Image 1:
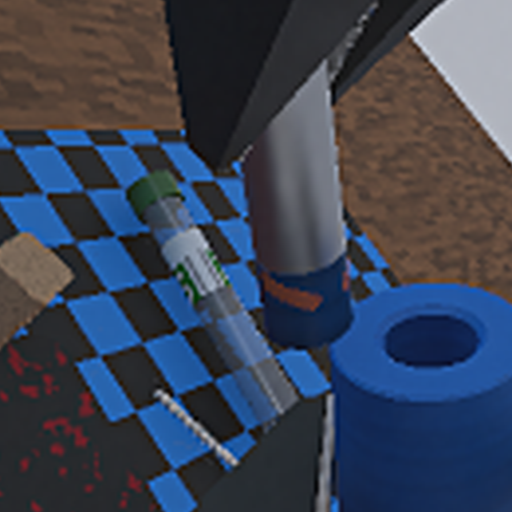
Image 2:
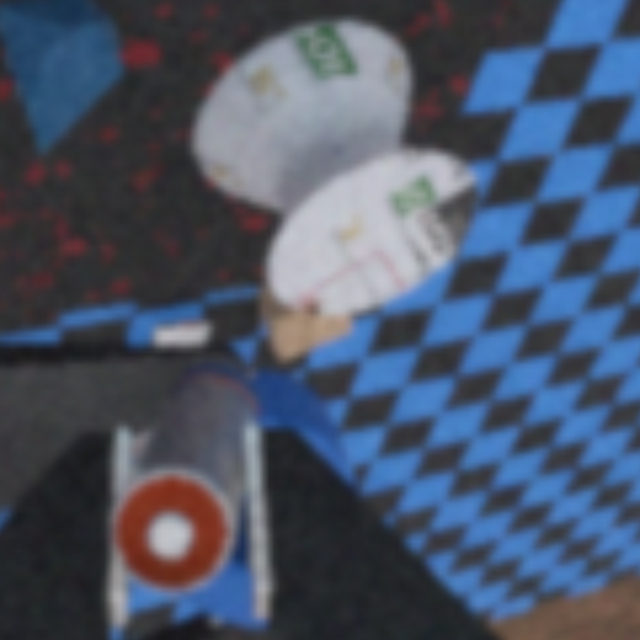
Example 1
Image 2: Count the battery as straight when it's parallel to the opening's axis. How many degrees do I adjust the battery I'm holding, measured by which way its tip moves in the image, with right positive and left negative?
-5°
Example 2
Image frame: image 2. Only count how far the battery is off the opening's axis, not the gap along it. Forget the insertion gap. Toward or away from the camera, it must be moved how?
Away from the camera
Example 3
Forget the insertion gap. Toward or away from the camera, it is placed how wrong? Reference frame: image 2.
Too much toward the camera
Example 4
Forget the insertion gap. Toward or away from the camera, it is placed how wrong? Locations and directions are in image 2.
Too much toward the camera
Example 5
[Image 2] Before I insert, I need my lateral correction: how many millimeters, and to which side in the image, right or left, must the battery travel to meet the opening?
4.3 mm, right
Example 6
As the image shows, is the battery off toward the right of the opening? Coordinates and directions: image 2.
No
